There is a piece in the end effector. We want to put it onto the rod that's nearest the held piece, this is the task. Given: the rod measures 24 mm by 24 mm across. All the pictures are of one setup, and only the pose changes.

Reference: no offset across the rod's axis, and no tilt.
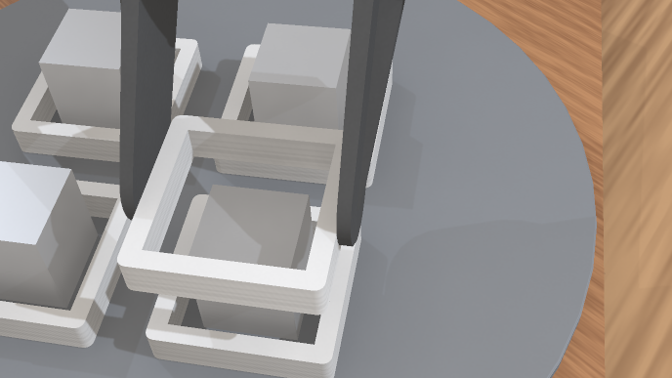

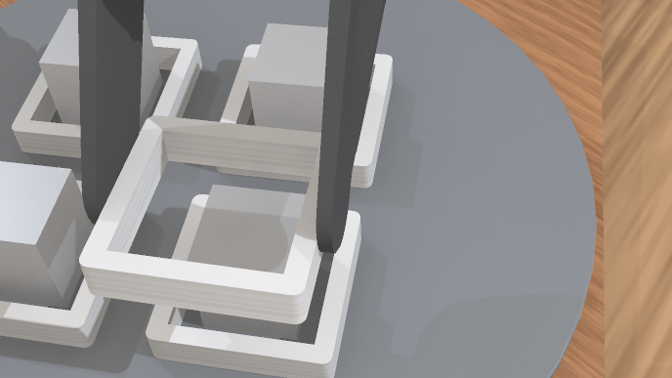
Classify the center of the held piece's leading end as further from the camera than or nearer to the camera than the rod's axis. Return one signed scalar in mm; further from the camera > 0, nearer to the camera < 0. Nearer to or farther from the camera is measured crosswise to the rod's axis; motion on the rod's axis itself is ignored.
-8.9
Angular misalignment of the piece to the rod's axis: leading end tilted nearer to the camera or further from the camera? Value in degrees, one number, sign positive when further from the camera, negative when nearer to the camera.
-4
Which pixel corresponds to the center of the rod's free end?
(248, 228)
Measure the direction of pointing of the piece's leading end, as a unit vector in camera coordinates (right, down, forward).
[0.05, 0.69, 0.72]

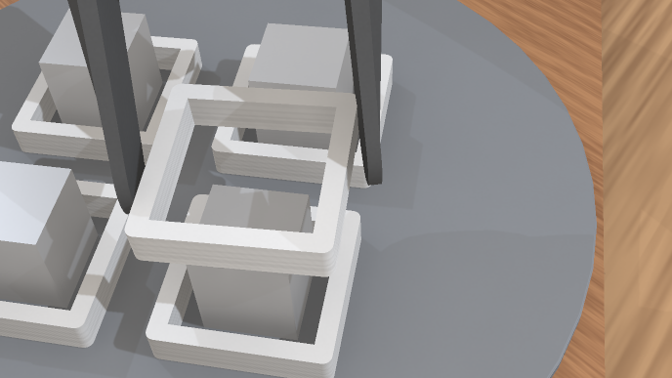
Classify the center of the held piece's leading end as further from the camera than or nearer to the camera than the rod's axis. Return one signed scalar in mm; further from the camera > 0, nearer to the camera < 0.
+6.3
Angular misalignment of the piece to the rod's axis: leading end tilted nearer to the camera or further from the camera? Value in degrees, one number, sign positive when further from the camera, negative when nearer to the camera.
+2
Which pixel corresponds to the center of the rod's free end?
(248, 228)
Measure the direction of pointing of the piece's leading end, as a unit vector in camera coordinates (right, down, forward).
[0.09, 0.61, 0.79]

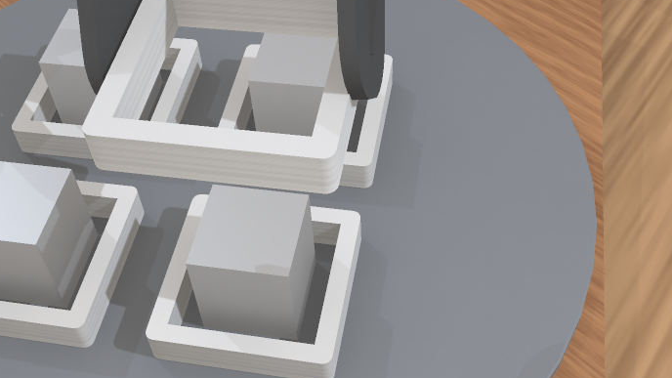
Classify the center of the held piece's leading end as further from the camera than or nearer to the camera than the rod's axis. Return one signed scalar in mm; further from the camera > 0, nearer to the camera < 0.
-3.0
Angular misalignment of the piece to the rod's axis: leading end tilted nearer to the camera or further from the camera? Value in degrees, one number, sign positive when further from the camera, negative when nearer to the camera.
0
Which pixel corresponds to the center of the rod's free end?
(248, 228)
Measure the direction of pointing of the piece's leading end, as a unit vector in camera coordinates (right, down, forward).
[0.08, 0.63, 0.77]

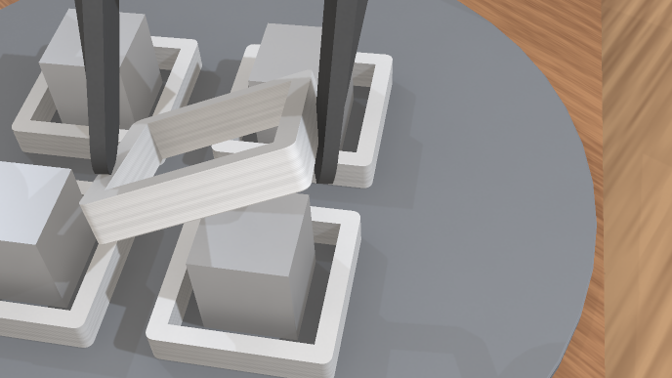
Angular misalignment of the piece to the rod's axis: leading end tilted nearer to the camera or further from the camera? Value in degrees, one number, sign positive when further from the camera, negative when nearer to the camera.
-27
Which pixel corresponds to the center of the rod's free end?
(248, 228)
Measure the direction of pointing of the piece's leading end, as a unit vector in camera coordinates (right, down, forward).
[0.32, 0.86, 0.39]

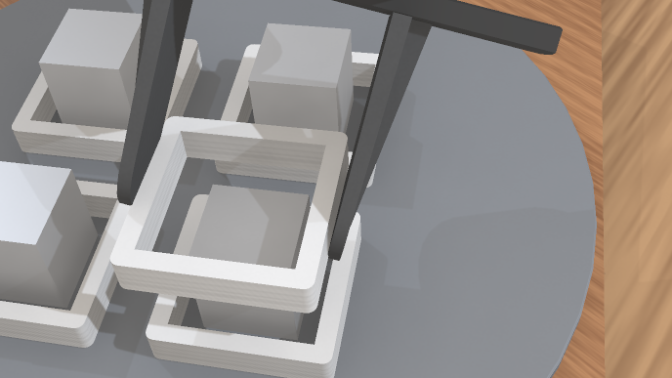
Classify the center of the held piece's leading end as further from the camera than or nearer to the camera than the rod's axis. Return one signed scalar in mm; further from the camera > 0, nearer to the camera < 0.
+2.5
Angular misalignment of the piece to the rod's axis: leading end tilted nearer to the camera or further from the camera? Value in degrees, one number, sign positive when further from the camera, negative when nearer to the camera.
0
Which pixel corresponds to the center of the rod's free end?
(248, 228)
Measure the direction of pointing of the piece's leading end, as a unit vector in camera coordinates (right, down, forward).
[0.08, 0.64, 0.77]

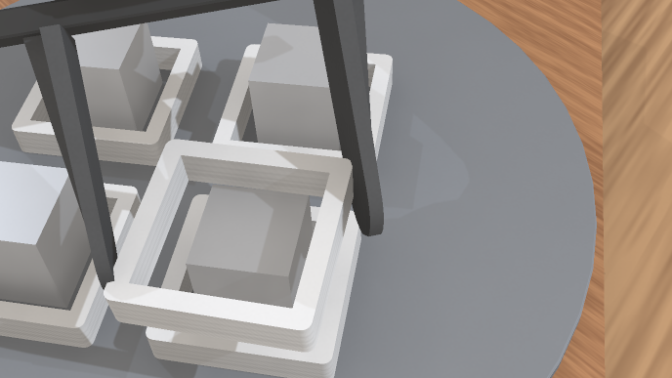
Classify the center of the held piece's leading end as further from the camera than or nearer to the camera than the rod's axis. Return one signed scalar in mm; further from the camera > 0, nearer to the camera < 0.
-6.9
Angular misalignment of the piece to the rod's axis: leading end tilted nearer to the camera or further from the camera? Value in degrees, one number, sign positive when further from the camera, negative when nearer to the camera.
+1
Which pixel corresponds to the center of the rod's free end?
(248, 228)
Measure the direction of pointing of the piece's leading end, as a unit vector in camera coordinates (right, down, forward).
[0.10, 0.61, 0.78]

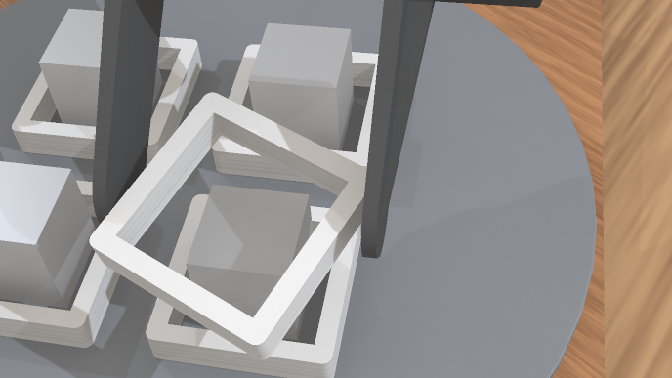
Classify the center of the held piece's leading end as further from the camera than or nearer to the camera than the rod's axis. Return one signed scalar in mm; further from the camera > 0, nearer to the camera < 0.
-6.3
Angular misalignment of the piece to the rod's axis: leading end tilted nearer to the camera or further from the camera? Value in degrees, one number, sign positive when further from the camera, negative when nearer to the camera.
+10
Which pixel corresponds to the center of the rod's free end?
(248, 228)
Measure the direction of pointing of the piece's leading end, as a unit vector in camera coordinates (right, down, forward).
[0.11, 0.48, 0.87]
